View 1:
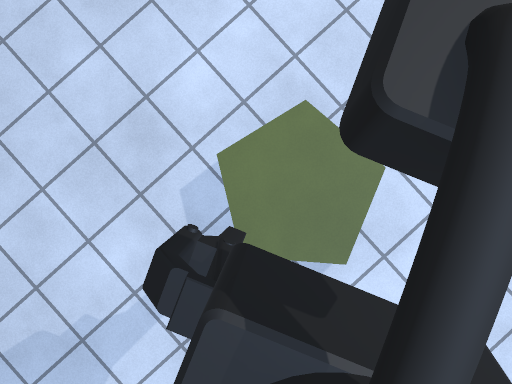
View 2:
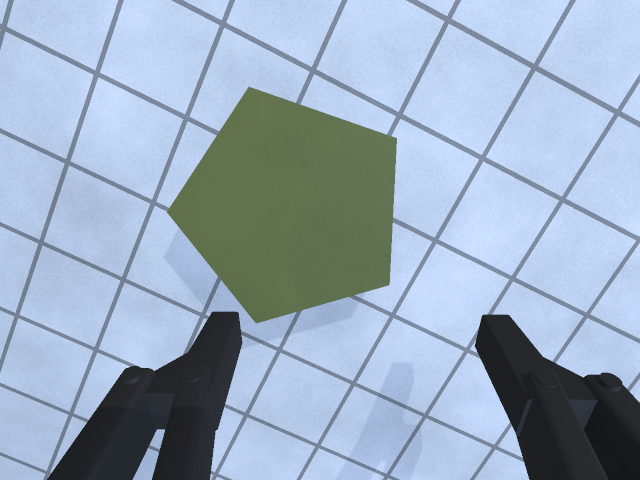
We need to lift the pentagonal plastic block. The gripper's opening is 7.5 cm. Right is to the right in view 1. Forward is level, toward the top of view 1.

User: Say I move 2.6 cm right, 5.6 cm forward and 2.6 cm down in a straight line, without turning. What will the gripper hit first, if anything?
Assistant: The pentagonal plastic block
